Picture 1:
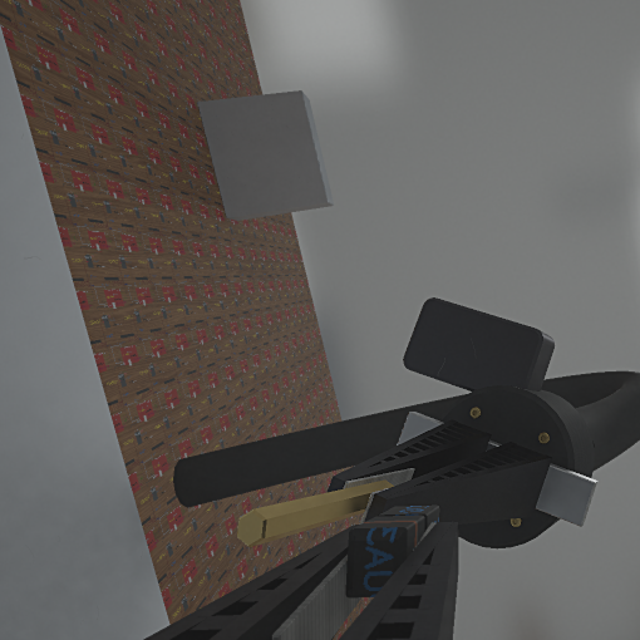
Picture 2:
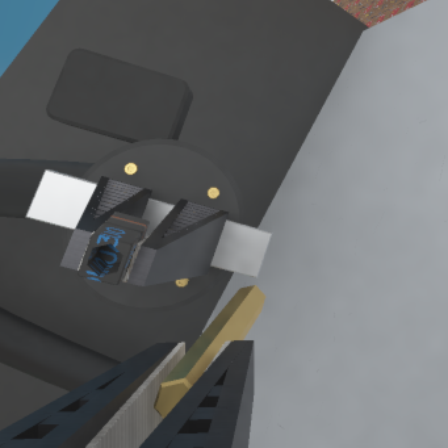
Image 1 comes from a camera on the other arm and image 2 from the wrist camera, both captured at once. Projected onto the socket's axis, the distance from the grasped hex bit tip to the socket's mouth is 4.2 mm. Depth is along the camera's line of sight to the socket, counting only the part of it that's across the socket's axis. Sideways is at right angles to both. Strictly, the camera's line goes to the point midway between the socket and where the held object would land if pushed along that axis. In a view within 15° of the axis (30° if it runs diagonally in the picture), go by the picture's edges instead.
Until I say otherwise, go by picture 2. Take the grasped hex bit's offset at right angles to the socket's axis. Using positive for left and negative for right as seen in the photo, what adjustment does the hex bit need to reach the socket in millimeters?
+34 mm
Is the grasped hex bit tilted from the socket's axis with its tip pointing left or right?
right
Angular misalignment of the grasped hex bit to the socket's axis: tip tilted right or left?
right
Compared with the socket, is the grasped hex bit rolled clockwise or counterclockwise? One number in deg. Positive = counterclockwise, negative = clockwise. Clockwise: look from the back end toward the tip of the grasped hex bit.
1.2
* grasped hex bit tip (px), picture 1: x=250, y=528
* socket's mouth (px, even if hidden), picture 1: x=415, y=533
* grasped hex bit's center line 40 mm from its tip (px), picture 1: x=362, y=499
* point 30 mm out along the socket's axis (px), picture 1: x=448, y=507
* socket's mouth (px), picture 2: x=105, y=260
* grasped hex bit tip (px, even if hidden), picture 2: x=250, y=299
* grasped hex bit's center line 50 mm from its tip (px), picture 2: x=179, y=398
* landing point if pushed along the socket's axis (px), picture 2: x=251, y=293
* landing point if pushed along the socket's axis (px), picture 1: x=238, y=533
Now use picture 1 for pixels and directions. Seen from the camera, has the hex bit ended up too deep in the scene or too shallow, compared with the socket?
Too deep
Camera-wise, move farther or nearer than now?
Nearer
